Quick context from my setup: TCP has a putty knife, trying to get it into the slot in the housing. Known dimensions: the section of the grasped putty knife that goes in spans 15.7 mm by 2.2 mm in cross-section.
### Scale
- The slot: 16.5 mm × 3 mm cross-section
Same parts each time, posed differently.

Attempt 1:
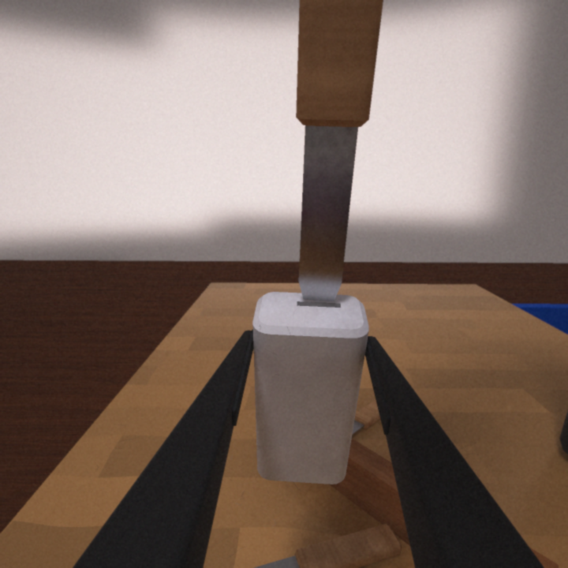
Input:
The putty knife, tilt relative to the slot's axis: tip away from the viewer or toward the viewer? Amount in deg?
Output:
0°
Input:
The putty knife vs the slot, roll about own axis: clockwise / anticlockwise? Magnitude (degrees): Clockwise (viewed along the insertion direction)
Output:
1° clockwise
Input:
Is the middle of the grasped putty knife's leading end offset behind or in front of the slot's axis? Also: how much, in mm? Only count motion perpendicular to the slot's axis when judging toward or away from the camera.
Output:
2 mm behind
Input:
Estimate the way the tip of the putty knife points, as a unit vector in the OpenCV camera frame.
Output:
[-0.02, 0.86, 0.50]

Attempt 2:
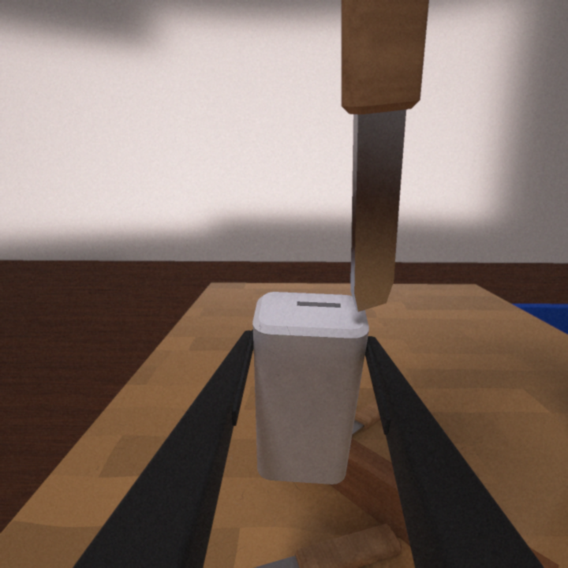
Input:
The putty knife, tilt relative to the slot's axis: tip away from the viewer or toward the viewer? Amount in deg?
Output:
1° toward
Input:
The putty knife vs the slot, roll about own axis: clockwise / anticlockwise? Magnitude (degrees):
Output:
27° anticlockwise
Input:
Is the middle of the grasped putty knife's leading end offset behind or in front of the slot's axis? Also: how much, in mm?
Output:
7 mm in front
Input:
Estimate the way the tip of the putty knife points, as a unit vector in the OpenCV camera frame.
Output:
[0.07, 0.88, 0.46]

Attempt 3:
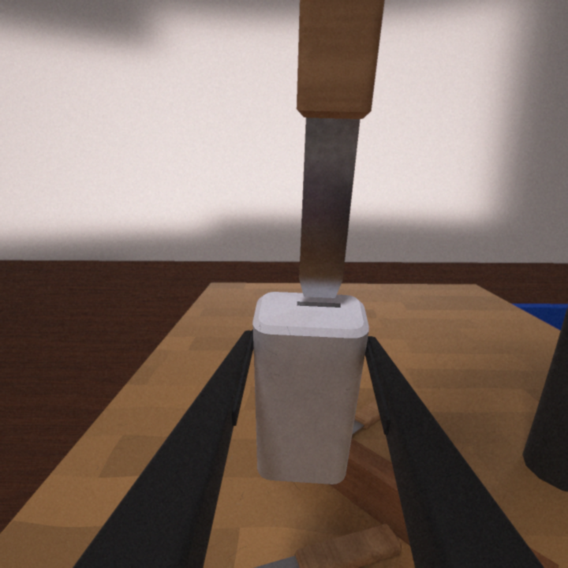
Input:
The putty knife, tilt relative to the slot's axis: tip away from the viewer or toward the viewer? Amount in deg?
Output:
0°
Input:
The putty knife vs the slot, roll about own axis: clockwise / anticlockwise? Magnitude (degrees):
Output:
0°
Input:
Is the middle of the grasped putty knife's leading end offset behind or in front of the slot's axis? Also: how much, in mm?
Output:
0 mm
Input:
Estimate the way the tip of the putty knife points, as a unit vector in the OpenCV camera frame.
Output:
[-0.02, 0.86, 0.50]
